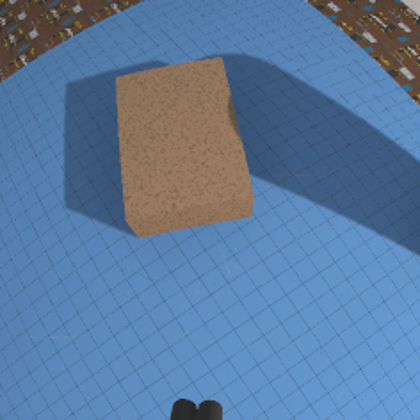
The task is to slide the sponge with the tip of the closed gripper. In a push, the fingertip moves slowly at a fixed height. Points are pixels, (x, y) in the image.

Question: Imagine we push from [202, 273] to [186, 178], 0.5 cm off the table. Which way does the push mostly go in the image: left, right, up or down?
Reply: up

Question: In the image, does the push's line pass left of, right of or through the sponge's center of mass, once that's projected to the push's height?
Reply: Through it

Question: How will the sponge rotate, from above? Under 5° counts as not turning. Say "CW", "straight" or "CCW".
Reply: straight
